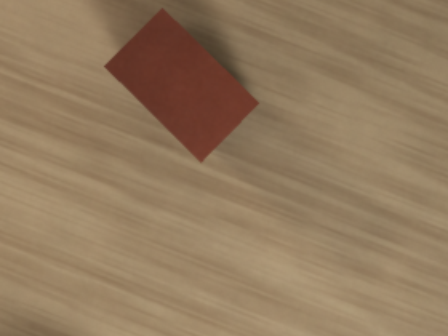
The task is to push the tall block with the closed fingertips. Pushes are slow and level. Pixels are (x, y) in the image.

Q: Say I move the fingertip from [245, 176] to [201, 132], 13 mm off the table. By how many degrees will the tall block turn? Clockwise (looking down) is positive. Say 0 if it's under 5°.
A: 11
